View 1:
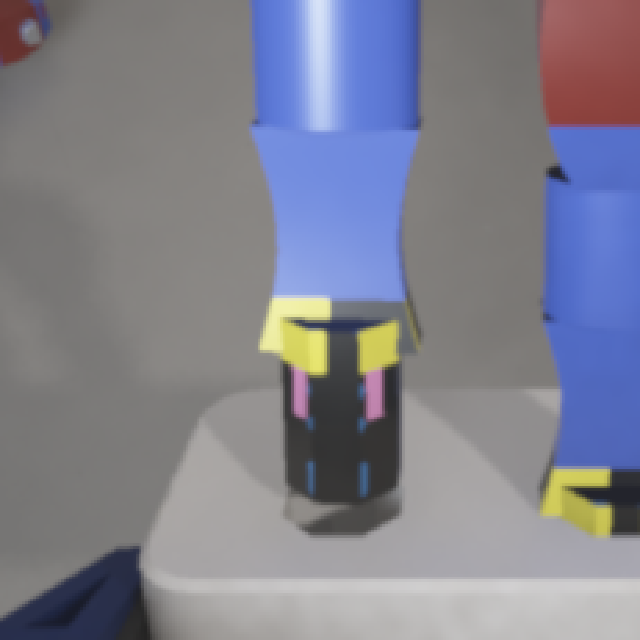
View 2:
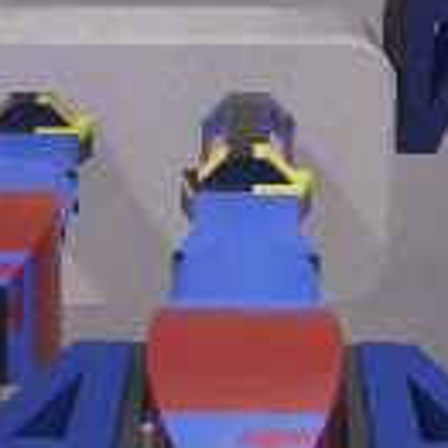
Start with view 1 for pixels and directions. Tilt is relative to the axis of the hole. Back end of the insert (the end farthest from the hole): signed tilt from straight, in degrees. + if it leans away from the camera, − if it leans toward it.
5°
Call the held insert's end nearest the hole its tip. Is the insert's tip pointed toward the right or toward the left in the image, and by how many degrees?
Toward the left, 2°
